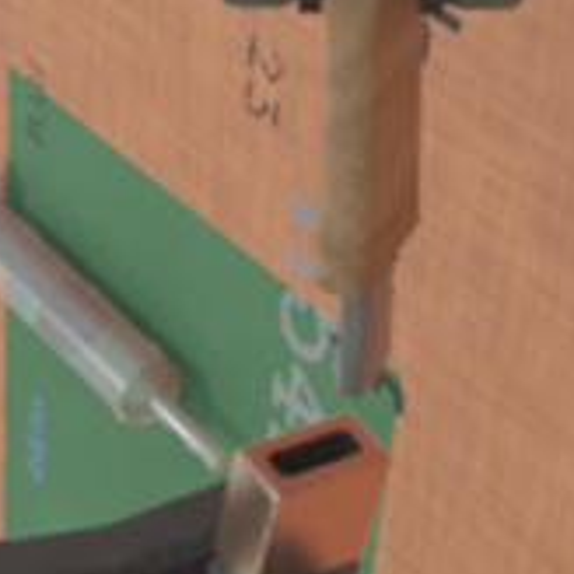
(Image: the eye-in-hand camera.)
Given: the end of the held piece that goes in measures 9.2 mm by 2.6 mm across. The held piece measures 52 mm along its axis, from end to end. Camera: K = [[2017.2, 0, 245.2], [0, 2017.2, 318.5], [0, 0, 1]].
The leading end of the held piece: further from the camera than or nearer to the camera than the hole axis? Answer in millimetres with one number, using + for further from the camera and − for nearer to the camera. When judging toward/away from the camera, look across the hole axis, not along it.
-3
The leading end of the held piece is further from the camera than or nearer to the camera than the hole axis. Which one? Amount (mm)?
3 mm nearer
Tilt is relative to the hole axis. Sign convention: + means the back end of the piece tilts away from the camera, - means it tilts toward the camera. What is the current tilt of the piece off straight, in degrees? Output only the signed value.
+7.5
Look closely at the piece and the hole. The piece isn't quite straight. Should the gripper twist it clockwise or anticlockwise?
clockwise
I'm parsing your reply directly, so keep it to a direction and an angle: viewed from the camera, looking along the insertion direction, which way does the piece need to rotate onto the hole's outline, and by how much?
clockwise 33.8°
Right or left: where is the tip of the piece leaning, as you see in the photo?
right
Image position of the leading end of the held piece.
(364,373)
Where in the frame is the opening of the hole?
(315,452)
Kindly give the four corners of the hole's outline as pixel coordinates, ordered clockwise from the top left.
(262,455), (346,426), (366,450), (283,480)
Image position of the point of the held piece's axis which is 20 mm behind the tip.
(371,183)
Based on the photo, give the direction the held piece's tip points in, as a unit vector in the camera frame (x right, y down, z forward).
[0.00, 0.86, 0.52]
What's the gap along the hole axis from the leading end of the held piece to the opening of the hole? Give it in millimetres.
14 mm
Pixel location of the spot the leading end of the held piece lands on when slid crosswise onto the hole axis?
(342,349)
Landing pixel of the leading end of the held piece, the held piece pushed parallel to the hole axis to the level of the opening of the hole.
(335,476)
